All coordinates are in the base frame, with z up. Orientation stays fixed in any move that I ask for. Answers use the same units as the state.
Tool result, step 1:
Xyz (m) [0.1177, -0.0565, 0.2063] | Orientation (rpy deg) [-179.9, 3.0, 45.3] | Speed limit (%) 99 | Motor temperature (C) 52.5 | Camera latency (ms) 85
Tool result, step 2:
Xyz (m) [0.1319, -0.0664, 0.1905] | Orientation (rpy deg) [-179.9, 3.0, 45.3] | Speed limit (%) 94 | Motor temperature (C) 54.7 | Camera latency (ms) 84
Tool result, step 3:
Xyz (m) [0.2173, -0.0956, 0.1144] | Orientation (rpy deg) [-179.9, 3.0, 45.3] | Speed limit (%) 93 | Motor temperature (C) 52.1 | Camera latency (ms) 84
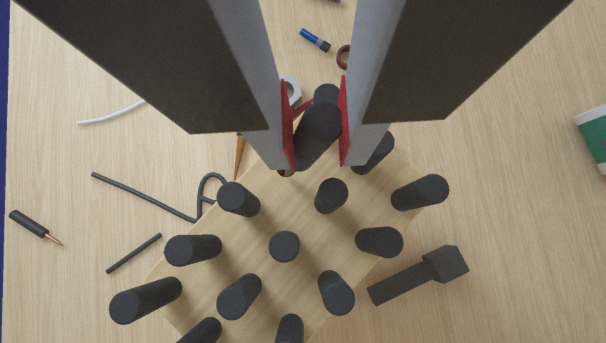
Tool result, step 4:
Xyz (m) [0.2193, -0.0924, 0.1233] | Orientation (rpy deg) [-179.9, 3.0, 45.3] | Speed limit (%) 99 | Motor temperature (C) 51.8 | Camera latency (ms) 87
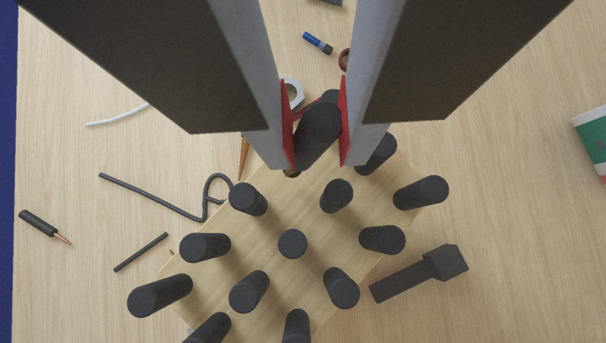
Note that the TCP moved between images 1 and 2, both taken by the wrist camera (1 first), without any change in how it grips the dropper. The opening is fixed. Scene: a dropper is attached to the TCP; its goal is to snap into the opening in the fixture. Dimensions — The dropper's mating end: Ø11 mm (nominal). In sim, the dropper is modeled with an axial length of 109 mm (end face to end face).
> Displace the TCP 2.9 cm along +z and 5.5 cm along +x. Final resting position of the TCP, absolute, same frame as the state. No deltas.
[0.2743, -0.0924, 0.1523]

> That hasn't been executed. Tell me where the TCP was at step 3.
[0.2173, -0.0956, 0.1144]
